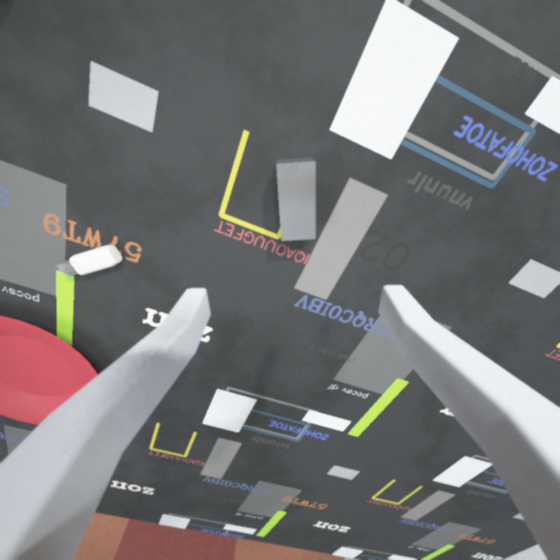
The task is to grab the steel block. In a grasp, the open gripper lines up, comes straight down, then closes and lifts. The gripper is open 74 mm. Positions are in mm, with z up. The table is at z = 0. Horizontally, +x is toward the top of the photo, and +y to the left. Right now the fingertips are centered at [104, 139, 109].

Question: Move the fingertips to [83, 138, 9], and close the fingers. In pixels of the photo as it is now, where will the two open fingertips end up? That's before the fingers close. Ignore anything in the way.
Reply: [243, 252] and [337, 251]

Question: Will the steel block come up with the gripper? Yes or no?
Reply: No
